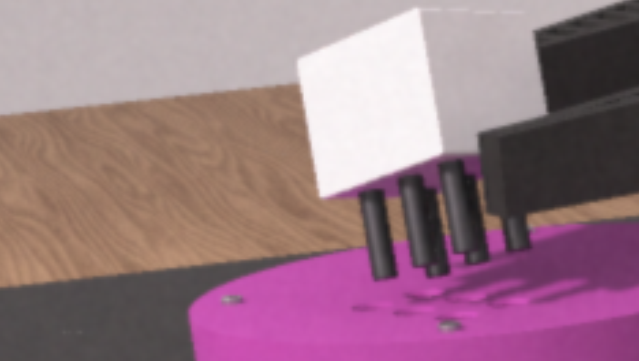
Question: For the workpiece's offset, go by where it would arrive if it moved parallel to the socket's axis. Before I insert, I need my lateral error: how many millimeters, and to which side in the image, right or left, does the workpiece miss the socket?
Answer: 3.0 mm, right

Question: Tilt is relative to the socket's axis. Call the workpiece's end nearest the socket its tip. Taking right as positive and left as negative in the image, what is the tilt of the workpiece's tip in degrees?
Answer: 3°

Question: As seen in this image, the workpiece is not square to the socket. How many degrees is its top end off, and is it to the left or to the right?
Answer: 3 degrees, to the left

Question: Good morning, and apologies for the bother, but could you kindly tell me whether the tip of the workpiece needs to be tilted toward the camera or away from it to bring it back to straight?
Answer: Away
